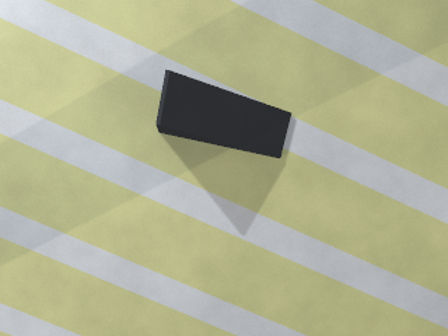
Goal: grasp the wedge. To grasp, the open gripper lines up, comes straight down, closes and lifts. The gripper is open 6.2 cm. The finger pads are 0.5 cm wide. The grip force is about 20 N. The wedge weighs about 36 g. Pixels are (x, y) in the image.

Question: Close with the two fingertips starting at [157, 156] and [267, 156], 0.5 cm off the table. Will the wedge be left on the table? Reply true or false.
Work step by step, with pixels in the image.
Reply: Way in: a finger hits the wedge at [268, 151].
Answer: true
